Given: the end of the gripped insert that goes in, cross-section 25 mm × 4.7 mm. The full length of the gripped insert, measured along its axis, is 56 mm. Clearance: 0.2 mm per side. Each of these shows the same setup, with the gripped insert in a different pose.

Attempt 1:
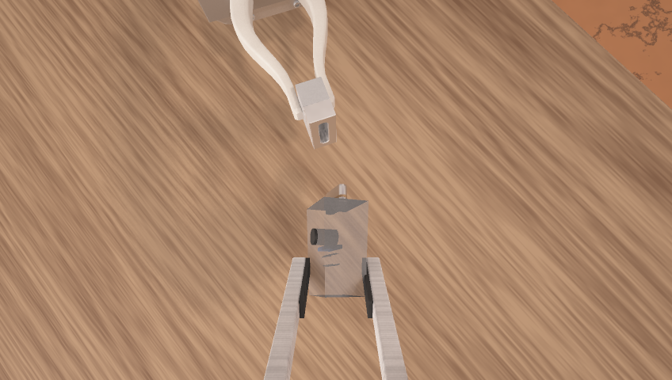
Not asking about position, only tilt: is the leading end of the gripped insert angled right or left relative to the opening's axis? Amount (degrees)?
Right, 19.4°
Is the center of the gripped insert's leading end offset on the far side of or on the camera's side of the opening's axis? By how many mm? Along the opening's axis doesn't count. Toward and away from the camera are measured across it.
Far side, 6.9 mm

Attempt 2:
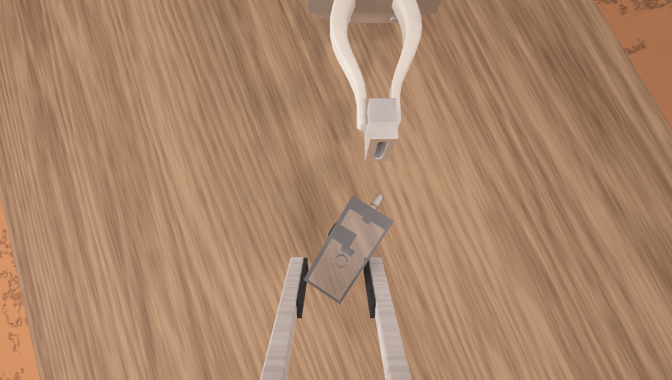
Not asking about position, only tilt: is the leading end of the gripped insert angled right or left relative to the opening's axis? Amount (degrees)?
Right, 32.0°
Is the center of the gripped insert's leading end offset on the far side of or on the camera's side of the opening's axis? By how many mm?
Camera's side, 1.0 mm

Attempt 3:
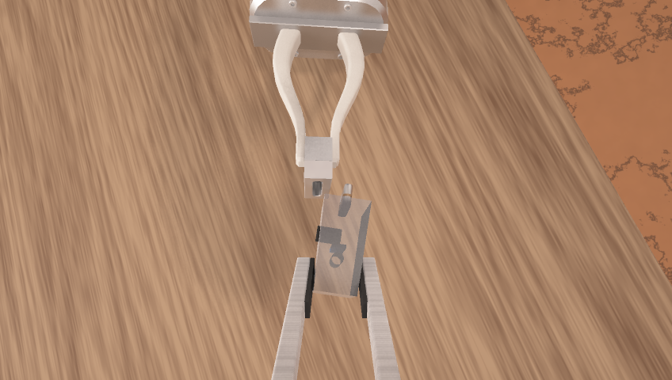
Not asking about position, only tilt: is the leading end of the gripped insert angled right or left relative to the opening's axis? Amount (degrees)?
Right, 8.0°
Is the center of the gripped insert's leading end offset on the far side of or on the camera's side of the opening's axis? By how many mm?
Far side, 1.7 mm
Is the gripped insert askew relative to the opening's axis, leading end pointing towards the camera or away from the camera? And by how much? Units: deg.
Away, 1.2°

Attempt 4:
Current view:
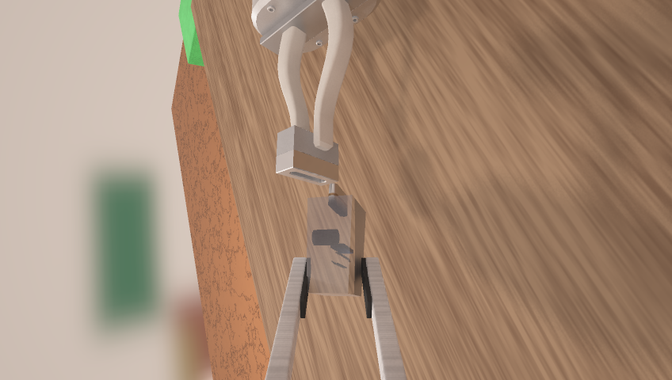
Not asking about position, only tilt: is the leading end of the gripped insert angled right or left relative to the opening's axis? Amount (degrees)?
Right, 2.2°
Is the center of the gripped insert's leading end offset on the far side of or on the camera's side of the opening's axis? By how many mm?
Far side, 2.1 mm
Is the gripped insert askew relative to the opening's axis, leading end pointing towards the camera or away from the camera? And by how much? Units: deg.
Away, 4.9°

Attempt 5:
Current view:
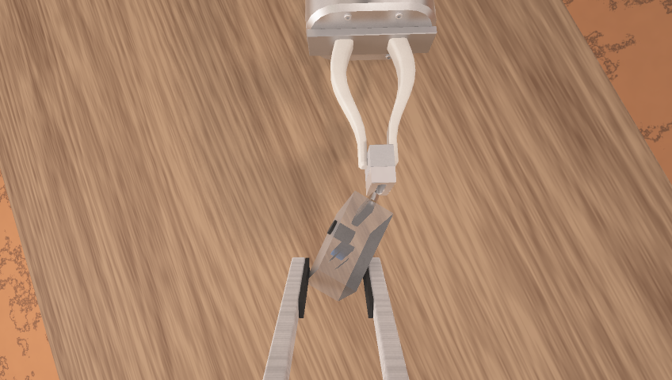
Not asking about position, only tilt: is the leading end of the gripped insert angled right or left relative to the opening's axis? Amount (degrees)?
Right, 22.7°
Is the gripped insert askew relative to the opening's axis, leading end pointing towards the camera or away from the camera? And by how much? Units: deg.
Away, 26.1°

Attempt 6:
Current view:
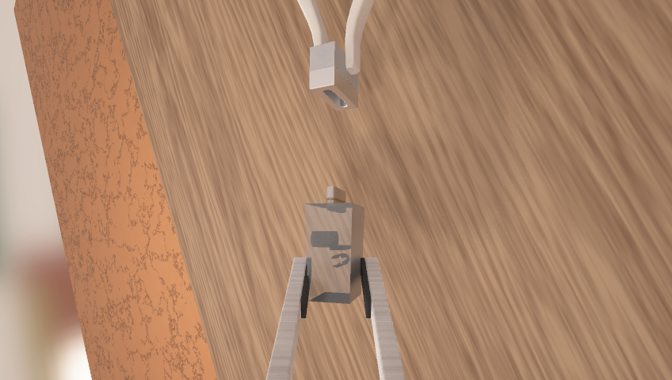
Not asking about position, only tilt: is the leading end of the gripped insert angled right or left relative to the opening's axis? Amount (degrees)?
0.0°
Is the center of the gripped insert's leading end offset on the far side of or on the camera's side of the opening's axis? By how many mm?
Camera's side, 2.0 mm
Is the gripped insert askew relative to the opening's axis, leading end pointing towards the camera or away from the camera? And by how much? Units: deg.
0.0°

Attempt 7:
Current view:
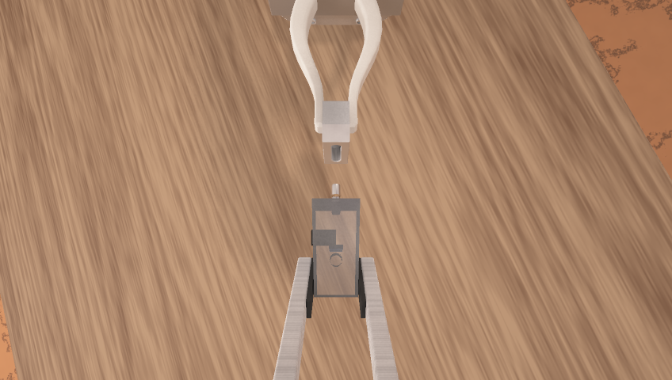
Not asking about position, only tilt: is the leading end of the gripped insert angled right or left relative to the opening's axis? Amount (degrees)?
0.0°
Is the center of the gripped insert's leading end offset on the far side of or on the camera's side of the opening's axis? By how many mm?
0.0 mm
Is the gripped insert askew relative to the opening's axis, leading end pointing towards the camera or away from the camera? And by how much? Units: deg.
0.0°

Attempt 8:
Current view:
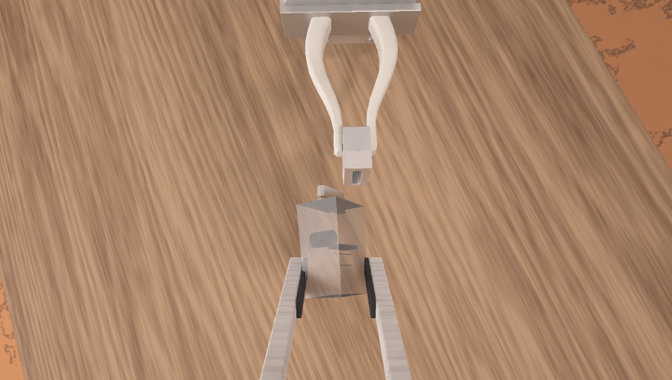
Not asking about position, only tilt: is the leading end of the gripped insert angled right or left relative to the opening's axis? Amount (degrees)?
Left, 2.3°
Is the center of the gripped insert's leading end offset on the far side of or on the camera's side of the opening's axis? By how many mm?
Camera's side, 4.0 mm
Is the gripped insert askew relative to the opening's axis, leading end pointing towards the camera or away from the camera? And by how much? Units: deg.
Towards, 0.1°
